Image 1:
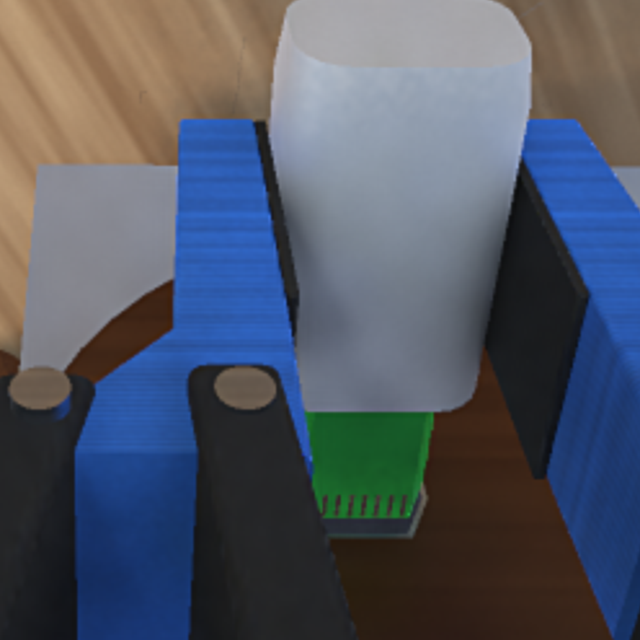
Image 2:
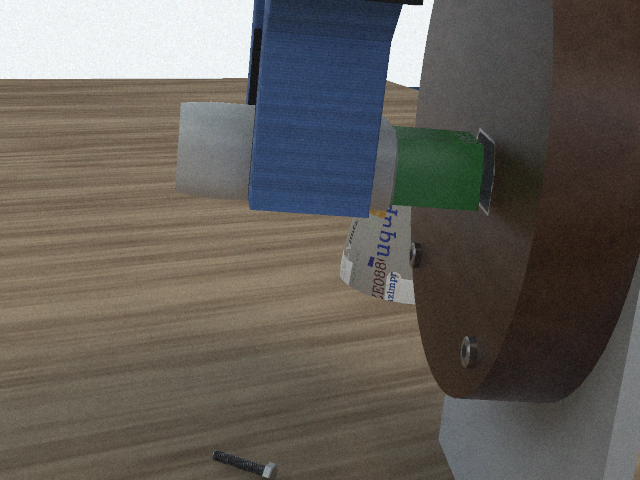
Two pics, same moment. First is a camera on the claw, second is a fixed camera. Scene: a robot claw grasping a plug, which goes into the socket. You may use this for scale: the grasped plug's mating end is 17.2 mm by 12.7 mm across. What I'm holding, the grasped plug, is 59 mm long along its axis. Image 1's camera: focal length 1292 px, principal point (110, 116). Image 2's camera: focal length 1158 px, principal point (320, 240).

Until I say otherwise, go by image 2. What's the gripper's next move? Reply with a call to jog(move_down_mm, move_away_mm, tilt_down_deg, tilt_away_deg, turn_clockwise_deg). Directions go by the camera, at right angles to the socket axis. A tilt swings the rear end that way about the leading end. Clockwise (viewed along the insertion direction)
jog(-0.1, 0.0, 0, 0, 0)
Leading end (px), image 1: (346, 477)
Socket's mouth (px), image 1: (345, 489)
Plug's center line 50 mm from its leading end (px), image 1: (394, 110)
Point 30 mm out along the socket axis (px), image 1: (372, 289)
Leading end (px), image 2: (472, 169)
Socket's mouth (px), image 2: (482, 169)
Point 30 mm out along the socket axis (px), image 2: (335, 158)
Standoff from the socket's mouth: 2.0 mm
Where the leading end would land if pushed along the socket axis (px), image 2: (482, 169)
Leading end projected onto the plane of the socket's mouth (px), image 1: (344, 489)

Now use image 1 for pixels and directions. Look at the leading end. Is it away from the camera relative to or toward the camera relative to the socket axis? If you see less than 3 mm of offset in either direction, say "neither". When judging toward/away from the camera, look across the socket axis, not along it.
neither

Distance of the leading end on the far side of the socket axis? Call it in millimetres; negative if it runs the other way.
0.1
